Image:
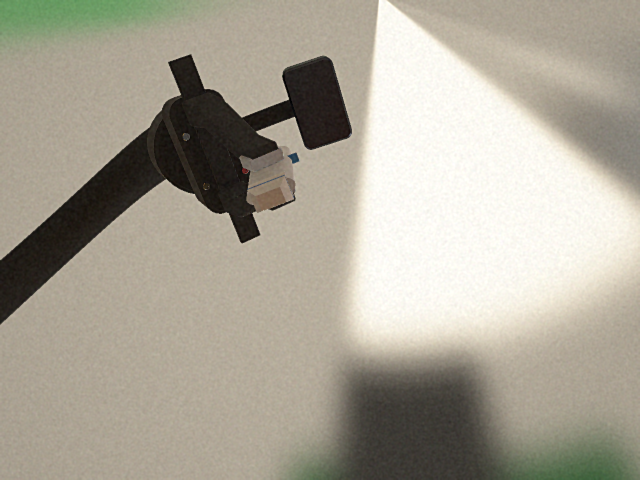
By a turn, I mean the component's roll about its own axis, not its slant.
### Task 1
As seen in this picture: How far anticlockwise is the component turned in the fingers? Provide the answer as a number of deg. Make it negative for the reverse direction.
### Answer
3
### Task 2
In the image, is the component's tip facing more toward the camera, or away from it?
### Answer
toward
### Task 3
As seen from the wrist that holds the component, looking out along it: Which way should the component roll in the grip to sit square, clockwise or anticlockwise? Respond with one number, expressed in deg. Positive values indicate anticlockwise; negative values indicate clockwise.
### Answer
3
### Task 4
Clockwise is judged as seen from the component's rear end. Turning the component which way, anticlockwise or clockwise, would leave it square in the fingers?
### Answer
anticlockwise
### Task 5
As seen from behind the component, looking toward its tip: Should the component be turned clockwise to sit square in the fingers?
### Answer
no
